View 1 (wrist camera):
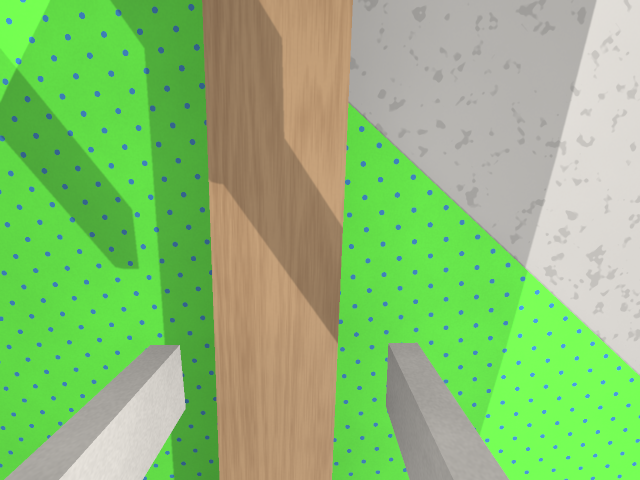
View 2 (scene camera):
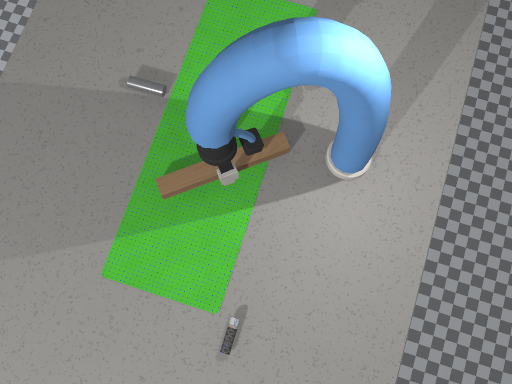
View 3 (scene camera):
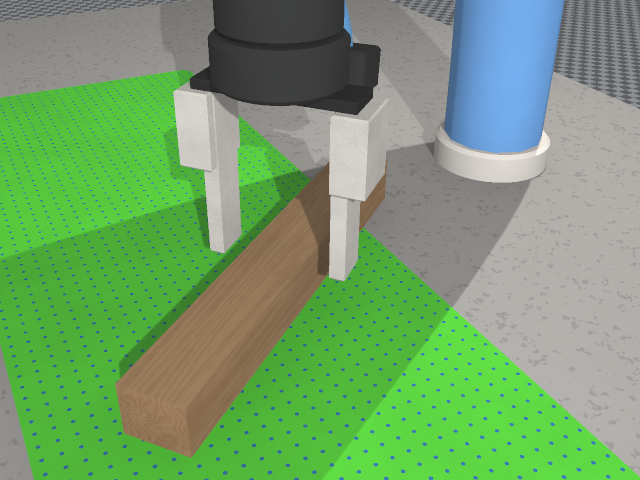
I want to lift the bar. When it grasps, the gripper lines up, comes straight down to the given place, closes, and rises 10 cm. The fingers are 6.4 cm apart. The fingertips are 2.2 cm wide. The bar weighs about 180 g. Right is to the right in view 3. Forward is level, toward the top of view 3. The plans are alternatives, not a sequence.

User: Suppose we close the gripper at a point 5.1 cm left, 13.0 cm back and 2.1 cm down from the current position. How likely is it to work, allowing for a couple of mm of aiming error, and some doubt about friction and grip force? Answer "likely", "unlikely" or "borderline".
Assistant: borderline

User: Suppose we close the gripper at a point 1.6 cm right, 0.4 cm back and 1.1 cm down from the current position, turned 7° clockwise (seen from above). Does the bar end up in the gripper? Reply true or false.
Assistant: false

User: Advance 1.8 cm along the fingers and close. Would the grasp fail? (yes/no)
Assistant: no

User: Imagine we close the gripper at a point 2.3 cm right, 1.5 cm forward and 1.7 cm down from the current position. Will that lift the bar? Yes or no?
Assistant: No

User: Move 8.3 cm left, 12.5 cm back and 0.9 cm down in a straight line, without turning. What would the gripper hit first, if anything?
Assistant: The bar

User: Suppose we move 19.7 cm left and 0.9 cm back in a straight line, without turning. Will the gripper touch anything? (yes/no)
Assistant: yes

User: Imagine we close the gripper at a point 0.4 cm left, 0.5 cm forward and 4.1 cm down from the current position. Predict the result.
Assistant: A finger hits the table on the way in.
